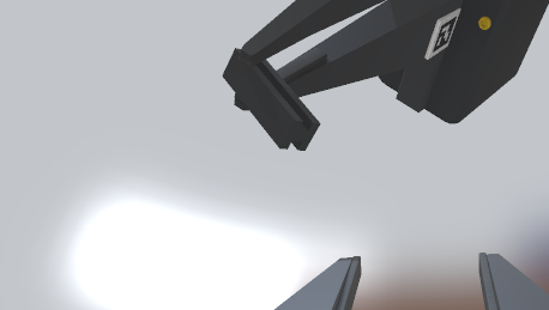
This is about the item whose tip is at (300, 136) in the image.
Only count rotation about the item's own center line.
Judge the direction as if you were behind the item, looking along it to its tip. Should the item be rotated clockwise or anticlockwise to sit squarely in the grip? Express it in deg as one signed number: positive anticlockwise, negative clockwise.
-20
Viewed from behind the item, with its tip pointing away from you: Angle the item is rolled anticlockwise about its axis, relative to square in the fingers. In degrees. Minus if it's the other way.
20
